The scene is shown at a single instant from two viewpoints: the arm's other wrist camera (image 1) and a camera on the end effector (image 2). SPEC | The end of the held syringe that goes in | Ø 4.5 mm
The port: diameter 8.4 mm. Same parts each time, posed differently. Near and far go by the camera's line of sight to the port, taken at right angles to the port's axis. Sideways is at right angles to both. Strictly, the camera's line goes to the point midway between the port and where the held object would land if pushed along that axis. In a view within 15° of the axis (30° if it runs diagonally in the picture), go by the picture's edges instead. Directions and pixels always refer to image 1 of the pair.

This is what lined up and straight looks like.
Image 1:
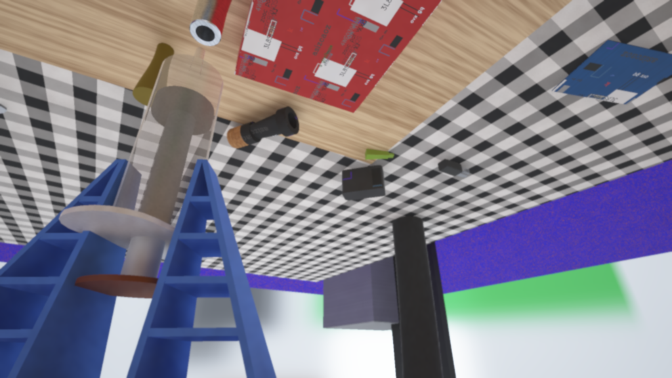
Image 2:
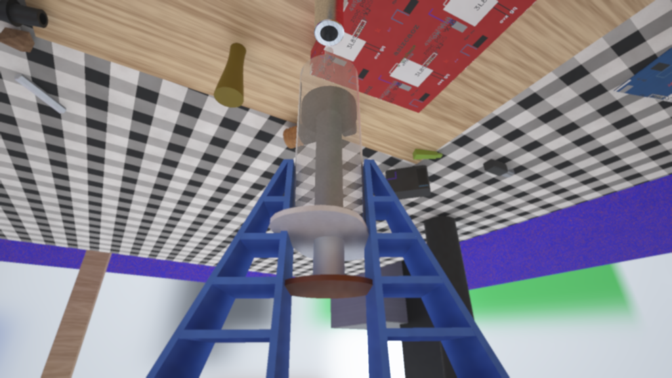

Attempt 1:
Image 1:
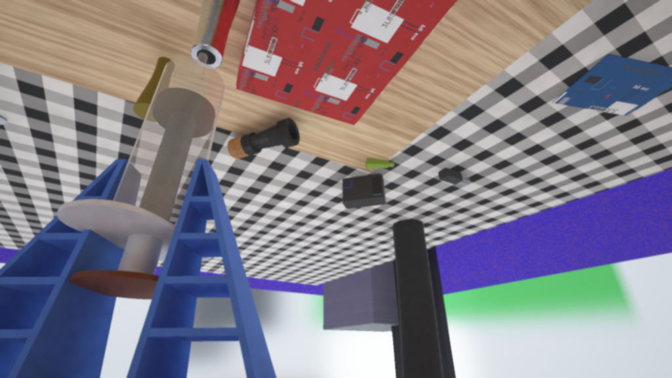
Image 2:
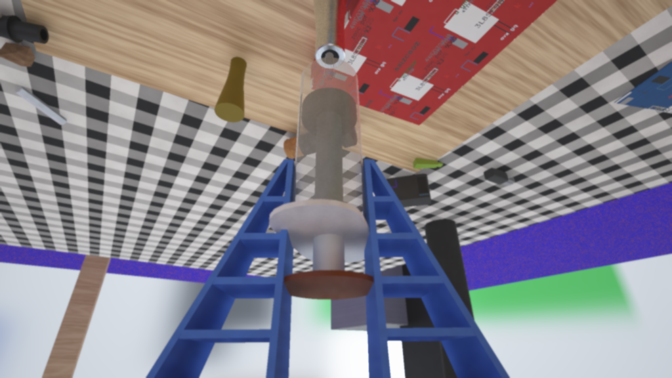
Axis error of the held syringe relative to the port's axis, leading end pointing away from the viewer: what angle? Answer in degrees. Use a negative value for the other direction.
+2
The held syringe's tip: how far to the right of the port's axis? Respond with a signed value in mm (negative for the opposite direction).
-1.4
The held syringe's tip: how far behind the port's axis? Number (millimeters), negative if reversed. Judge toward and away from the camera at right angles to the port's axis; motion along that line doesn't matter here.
-1.8
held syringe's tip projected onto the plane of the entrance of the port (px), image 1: [203, 53]
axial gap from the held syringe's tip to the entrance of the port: 1.8 mm

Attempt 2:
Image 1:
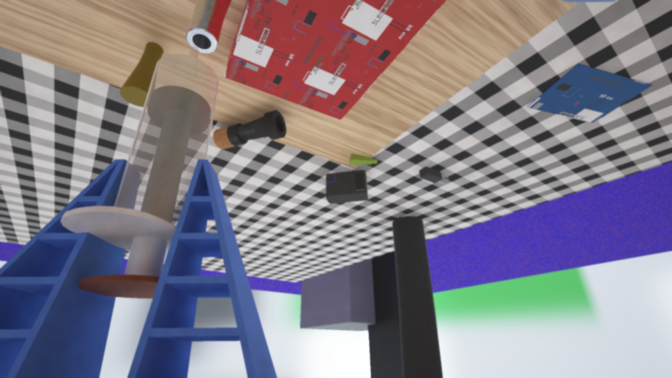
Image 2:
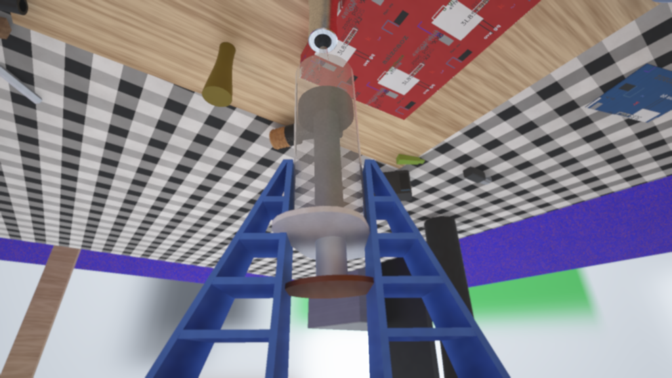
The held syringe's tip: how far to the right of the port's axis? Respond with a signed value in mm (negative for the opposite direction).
-1.9
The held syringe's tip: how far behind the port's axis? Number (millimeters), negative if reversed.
-3.9
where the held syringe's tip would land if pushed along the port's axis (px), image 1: [199, 33]
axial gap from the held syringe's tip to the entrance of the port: 10.8 mm

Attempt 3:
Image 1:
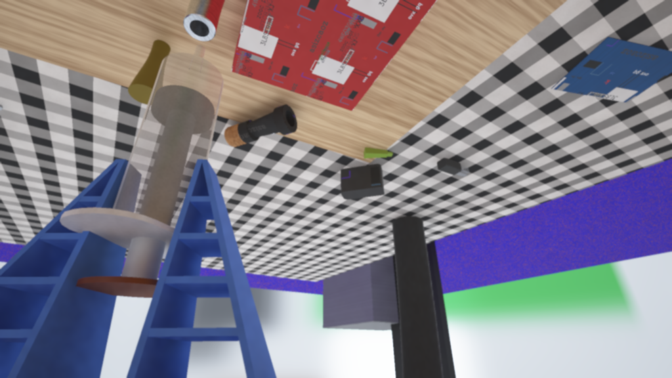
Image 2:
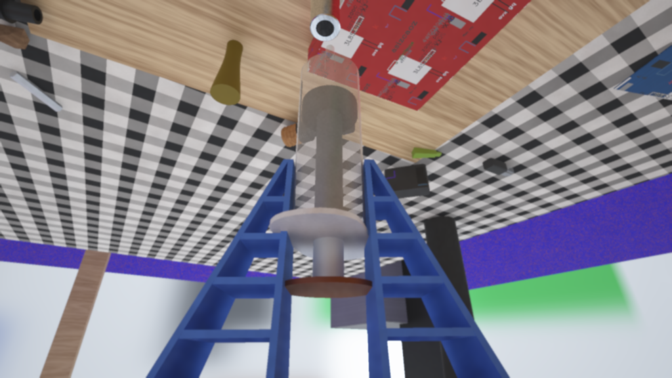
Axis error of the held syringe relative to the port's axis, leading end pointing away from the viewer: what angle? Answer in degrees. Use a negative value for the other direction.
-1
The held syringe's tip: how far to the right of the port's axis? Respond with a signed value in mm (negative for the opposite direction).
+2.5
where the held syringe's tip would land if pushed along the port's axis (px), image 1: [205, 31]
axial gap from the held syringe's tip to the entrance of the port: 11.4 mm

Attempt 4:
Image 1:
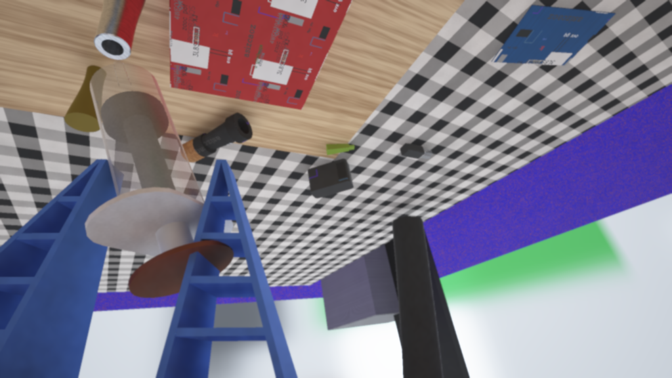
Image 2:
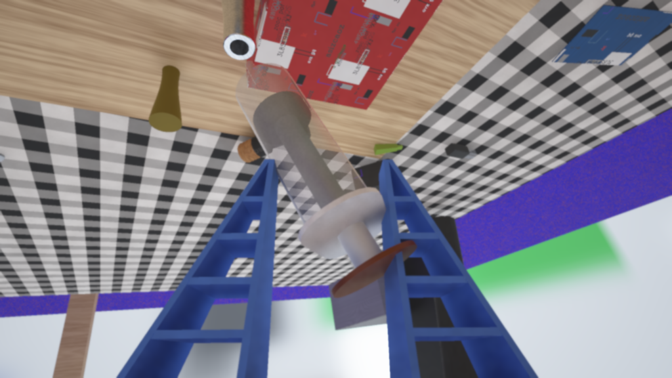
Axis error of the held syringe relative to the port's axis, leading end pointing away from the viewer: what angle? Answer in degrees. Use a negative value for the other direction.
+13
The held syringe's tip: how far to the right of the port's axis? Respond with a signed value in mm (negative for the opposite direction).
+3.2
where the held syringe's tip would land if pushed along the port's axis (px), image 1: [122, 47]
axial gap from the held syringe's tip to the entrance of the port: 10.9 mm
